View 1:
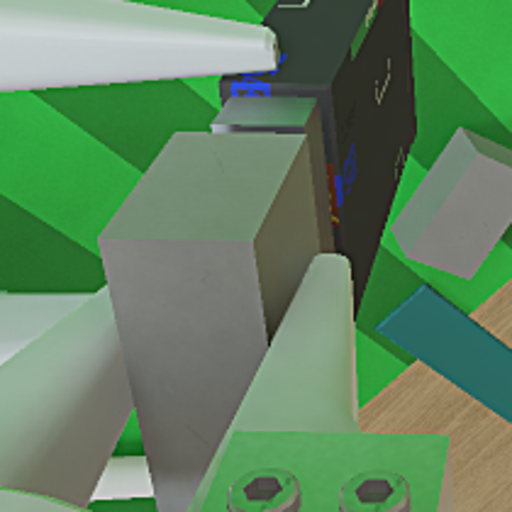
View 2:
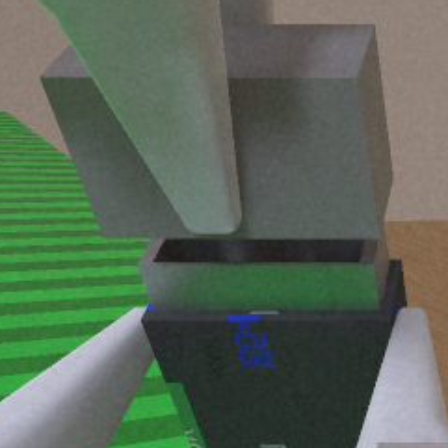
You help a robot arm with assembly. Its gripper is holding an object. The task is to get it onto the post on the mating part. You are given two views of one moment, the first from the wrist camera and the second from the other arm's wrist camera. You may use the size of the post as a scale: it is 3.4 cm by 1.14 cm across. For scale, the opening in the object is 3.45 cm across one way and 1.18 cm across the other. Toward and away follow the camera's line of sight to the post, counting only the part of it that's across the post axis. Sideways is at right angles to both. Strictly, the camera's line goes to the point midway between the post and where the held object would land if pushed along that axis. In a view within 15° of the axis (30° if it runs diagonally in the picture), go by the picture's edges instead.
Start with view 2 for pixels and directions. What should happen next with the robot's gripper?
It's lined up and straight, so slide it straight on.
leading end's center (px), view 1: (261, 268)
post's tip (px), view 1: (273, 244)
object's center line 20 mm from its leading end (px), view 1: (214, 367)
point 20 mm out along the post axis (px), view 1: (230, 335)
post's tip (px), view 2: (264, 241)
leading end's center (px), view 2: (255, 208)
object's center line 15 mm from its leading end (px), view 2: (232, 115)
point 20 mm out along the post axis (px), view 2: (233, 121)
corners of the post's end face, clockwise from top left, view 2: (162, 219), (383, 219), (373, 265), (136, 265)
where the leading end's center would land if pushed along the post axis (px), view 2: (263, 241)
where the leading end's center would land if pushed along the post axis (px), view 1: (273, 243)
